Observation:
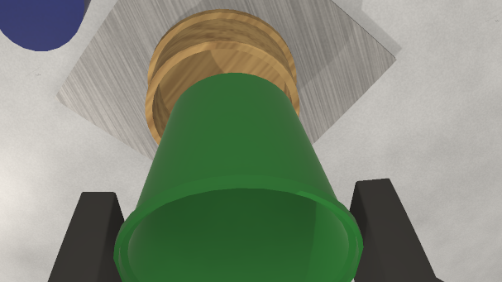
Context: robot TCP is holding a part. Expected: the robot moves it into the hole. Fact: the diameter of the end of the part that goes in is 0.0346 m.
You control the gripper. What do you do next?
Swing the part's back end 4° closer to the camera, pivoting on its leading end. Shift the part 3 mm left and 3 mm farther from the camera. Then slide it straight in.

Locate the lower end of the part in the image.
(233, 128)

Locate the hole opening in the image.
(222, 114)

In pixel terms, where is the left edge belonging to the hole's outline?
(152, 115)

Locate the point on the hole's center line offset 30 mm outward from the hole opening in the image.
(222, 177)

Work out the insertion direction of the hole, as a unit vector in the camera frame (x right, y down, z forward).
[0.01, -0.46, 0.89]

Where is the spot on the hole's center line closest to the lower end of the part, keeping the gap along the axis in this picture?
(222, 138)

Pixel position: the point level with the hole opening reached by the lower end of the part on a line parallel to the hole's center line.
(232, 104)

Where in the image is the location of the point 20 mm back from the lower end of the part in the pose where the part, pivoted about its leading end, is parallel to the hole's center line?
(235, 174)
